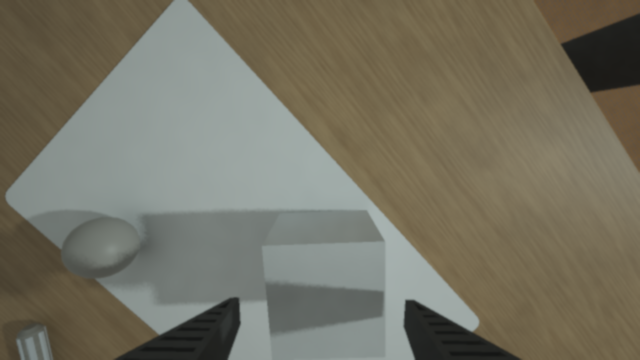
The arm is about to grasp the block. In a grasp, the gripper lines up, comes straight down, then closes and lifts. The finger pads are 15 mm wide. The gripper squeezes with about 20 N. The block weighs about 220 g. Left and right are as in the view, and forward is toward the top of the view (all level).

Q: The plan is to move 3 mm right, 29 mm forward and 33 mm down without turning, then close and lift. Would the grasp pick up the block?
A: Yes.

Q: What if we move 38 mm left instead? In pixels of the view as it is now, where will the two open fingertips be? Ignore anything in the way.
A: (167, 310) and (329, 312)

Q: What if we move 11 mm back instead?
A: (241, 329) and (402, 331)
